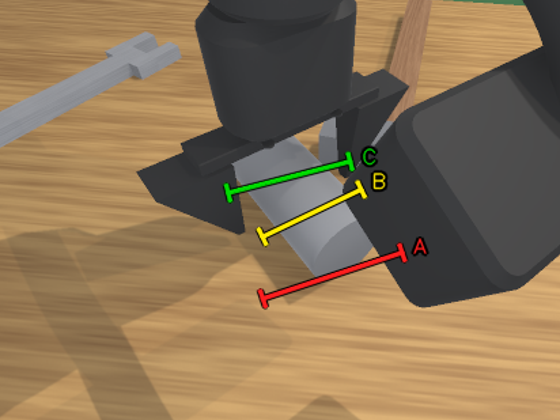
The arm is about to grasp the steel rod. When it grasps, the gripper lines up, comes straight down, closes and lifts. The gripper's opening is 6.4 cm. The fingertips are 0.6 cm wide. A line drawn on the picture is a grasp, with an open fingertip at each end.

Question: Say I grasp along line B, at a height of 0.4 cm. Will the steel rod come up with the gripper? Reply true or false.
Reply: true
